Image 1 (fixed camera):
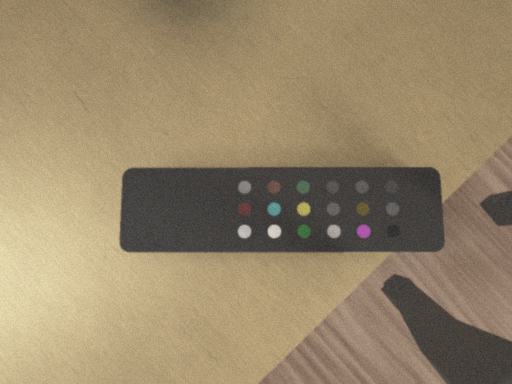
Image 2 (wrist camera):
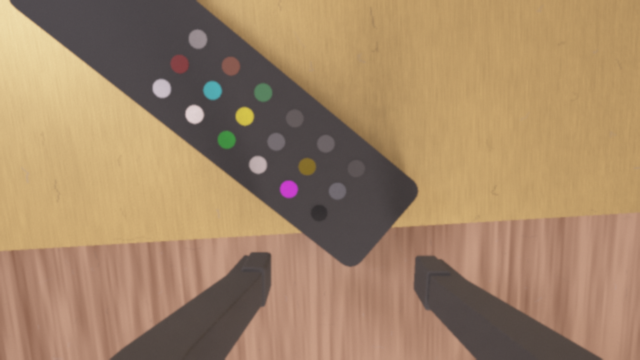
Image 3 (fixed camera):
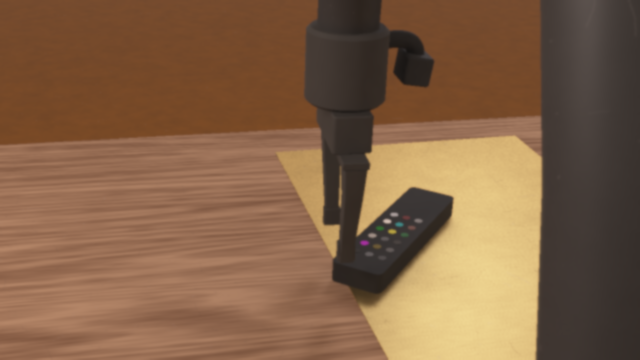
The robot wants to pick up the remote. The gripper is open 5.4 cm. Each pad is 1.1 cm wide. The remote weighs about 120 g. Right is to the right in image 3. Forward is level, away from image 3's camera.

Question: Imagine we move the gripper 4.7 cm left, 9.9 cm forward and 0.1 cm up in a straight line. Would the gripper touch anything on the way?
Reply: No.
